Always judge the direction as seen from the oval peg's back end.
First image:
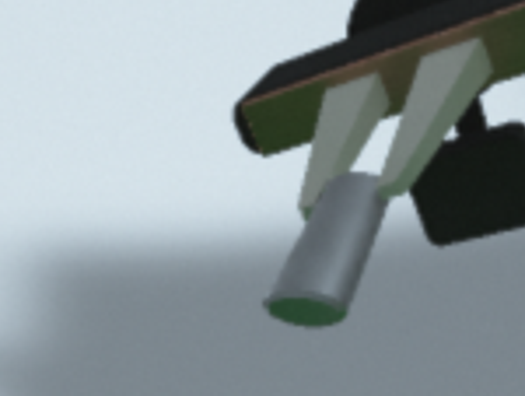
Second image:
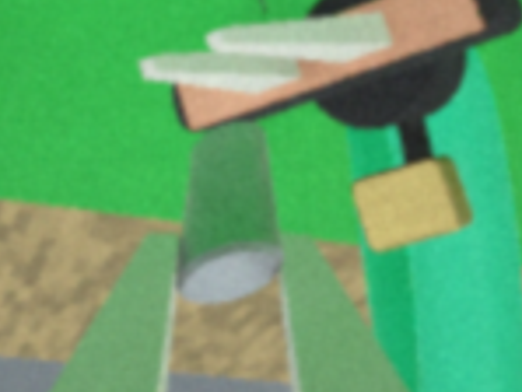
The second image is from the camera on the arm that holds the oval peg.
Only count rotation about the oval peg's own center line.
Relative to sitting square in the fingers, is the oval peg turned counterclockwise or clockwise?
Counterclockwise
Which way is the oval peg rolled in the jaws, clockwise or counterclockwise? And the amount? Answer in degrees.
Counterclockwise, 19°
